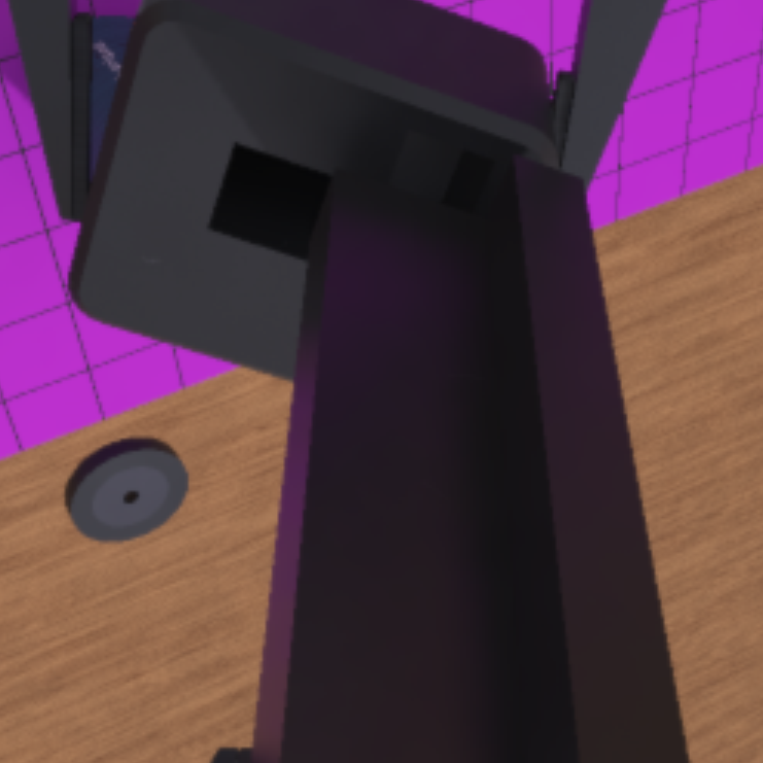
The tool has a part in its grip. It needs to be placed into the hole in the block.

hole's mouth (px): (338, 225)
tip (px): (432, 237)
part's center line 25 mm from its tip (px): (433, 328)
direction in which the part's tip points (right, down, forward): [-0.02, -0.63, 0.78]
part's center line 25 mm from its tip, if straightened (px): (431, 333)
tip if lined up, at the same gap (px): (336, 243)
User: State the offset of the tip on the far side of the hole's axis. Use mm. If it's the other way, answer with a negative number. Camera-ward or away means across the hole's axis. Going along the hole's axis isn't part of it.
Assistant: -1.9
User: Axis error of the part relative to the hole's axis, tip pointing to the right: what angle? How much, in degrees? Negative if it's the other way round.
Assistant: 0
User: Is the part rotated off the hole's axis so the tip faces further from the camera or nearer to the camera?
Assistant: further
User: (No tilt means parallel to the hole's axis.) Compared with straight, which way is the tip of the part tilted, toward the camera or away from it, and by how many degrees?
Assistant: Away from the camera, 2°
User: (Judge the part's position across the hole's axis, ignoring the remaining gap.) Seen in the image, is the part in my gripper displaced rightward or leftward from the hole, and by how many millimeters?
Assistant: Rightward, 13.3 mm
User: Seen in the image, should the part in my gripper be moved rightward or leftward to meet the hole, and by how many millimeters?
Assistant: Leftward, 13.3 mm
